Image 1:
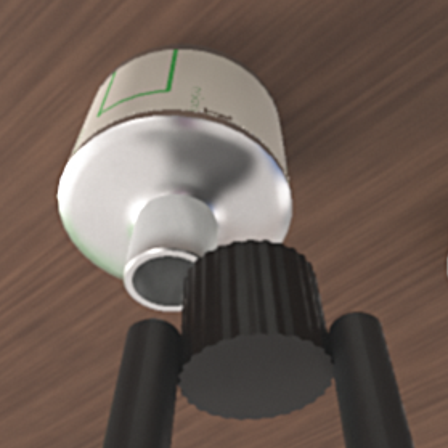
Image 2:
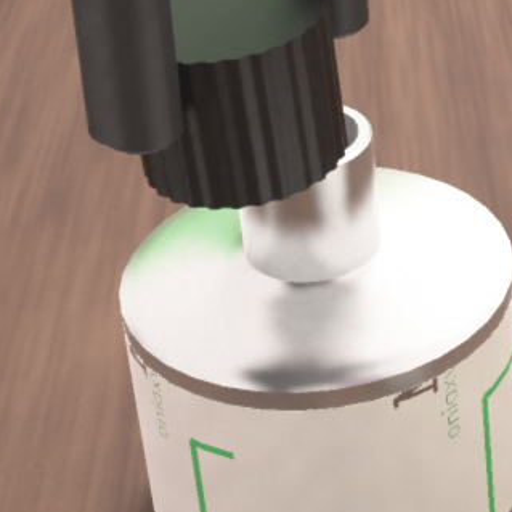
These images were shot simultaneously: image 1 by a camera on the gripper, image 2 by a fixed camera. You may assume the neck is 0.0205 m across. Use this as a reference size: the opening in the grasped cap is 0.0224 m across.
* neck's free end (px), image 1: (170, 282)
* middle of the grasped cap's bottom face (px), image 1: (250, 286)
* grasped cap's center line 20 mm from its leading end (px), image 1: (257, 376)
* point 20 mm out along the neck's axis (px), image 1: (161, 362)
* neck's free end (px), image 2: (301, 134)
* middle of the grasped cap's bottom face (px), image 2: (246, 153)
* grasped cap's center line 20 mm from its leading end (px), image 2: (223, 18)
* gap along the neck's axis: 8 mm
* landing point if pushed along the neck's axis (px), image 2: (252, 202)
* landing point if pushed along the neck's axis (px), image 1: (248, 259)
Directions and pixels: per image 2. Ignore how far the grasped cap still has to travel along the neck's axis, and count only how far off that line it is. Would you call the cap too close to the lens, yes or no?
Yes
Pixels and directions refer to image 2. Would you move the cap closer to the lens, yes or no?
No
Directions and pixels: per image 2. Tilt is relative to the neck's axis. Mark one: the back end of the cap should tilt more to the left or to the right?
right
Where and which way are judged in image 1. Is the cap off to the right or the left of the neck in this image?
The right
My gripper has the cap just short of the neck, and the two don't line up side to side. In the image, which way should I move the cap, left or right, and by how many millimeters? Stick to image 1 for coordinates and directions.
Left, 17 mm
